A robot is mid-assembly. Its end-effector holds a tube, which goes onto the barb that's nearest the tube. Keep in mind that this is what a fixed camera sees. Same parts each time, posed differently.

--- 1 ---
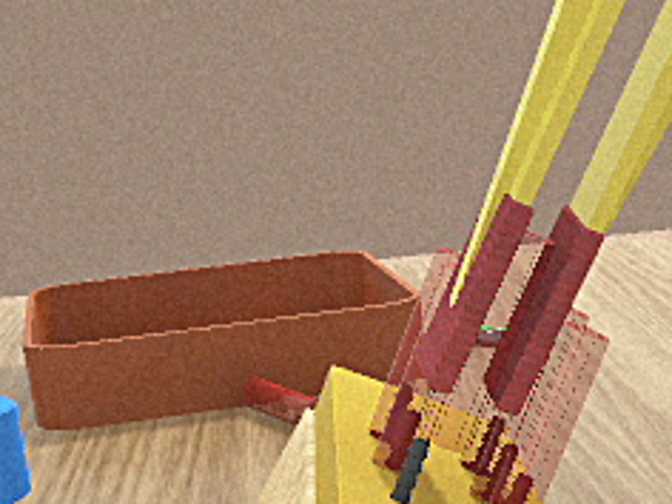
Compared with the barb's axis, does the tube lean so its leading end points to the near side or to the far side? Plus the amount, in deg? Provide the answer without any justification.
2° to the far side

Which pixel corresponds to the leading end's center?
x=445, y=442

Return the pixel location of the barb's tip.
x=422, y=440

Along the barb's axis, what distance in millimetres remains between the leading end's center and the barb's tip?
0.3 mm

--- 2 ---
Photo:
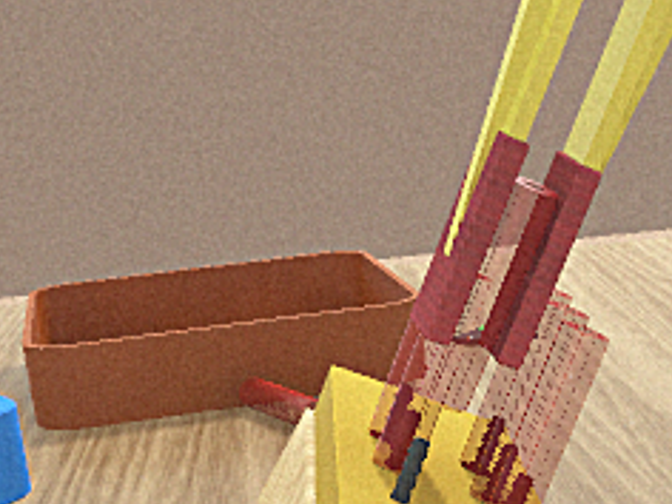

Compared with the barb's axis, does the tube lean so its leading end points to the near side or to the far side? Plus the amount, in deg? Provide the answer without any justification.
6° to the far side

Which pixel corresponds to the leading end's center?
x=442, y=400

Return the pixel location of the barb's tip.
x=422, y=440

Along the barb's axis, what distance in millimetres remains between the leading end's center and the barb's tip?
9.7 mm

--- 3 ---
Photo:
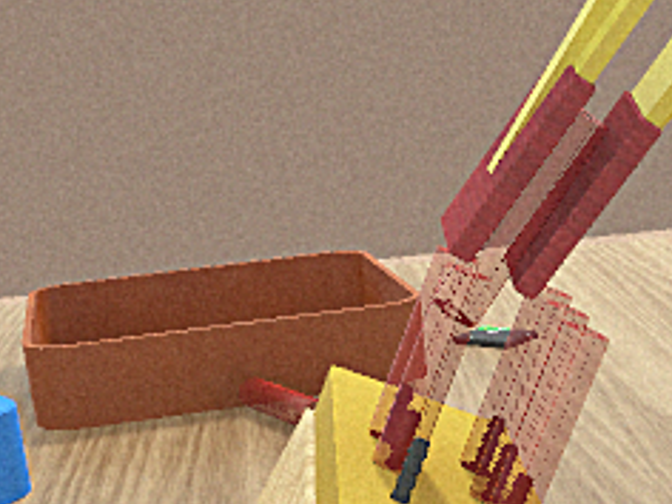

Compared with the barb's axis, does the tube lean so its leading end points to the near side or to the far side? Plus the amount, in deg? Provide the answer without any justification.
6° to the far side

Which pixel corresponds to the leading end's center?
x=453, y=312

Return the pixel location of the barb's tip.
x=422, y=440

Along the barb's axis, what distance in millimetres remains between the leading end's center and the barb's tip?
26.0 mm

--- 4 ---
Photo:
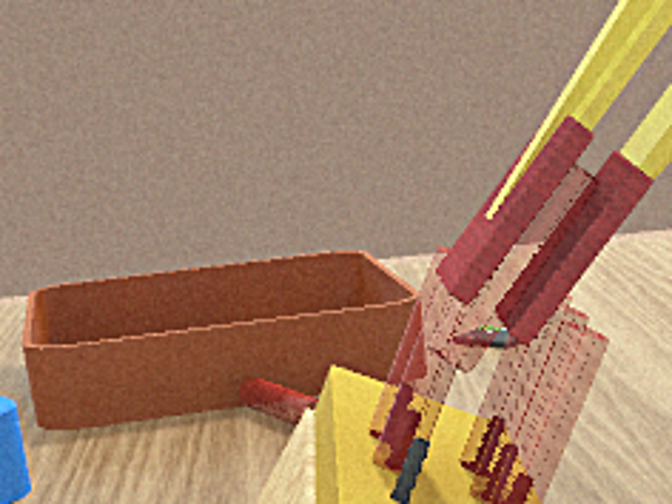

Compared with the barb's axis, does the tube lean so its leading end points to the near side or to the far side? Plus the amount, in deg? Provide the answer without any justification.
6° to the near side

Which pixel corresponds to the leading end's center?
x=448, y=359

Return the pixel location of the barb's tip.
x=422, y=440

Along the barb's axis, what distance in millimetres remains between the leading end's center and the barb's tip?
16.3 mm

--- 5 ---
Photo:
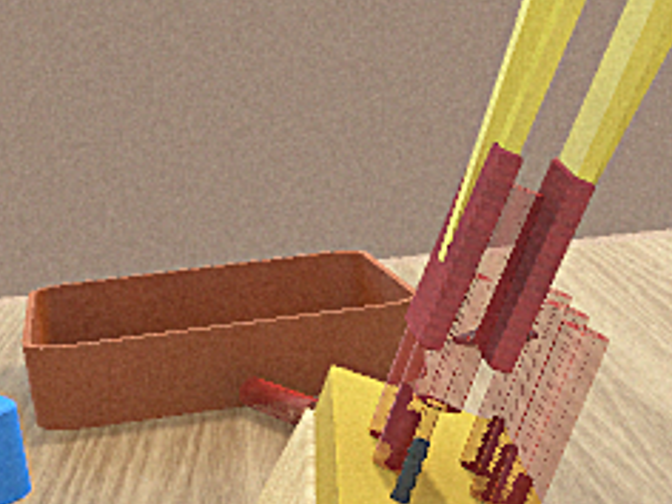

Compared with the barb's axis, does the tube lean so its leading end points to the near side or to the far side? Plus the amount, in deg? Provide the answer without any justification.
0°

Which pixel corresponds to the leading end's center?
x=436, y=403

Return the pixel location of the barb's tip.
x=422, y=440

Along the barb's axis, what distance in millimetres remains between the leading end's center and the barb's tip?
7.9 mm

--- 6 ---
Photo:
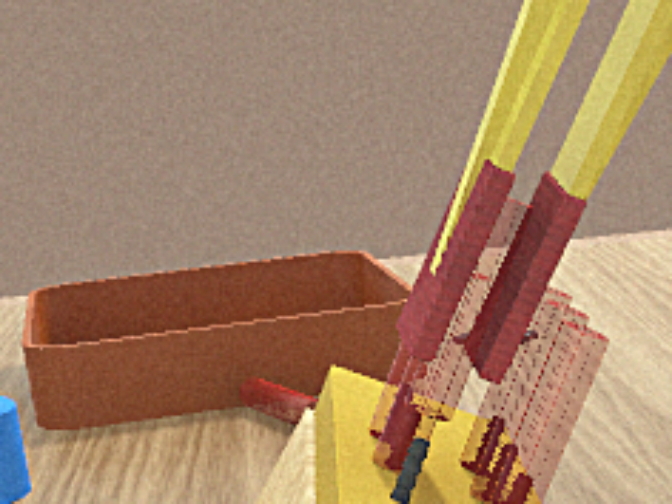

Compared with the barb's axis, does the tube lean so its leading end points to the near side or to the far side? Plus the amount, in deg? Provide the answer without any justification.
2° to the near side

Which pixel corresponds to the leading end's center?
x=427, y=412

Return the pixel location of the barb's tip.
x=422, y=440

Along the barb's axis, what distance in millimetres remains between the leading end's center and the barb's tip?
4.9 mm

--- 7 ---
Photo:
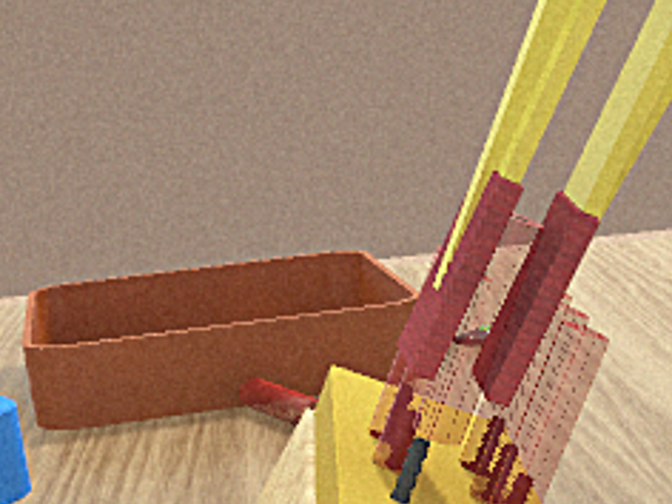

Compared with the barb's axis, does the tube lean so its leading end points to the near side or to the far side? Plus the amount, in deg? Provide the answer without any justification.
3° to the far side

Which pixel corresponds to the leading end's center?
x=436, y=435

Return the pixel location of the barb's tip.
x=422, y=440

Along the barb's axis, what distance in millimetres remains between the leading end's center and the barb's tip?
3.1 mm

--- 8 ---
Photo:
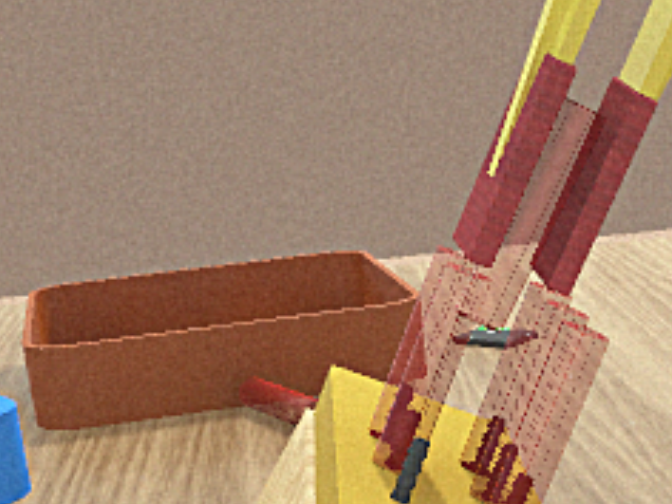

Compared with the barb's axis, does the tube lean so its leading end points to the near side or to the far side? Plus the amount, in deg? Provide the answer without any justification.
2° to the near side

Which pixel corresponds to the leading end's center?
x=477, y=321

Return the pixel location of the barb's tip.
x=422, y=440

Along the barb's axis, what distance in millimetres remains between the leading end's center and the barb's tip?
25.9 mm
